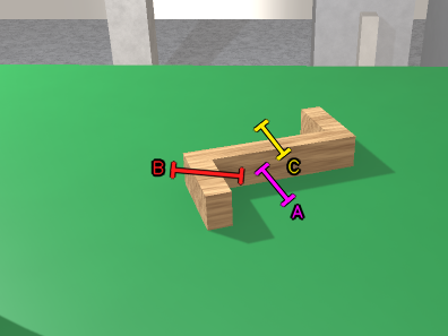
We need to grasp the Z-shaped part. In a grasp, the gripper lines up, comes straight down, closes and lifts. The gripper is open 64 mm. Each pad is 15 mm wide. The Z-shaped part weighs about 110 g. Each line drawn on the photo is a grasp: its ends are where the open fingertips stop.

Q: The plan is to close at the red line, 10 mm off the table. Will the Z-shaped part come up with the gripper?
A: No
